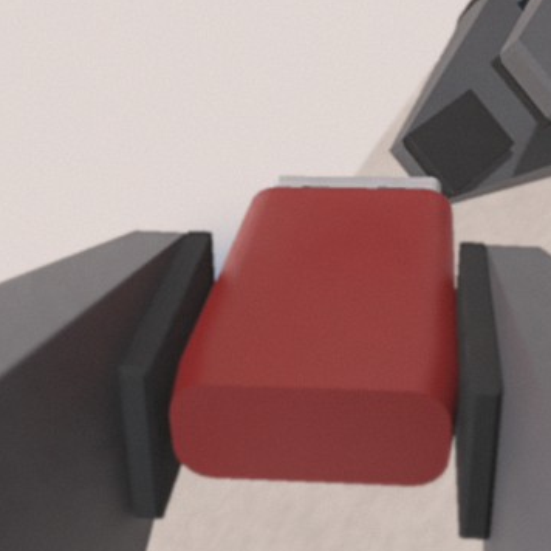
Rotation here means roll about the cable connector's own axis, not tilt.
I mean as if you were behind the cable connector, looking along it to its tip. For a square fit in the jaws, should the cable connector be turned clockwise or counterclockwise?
Clockwise
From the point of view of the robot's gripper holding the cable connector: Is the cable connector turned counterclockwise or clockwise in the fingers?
Counterclockwise
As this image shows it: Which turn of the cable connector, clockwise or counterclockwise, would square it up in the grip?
Clockwise
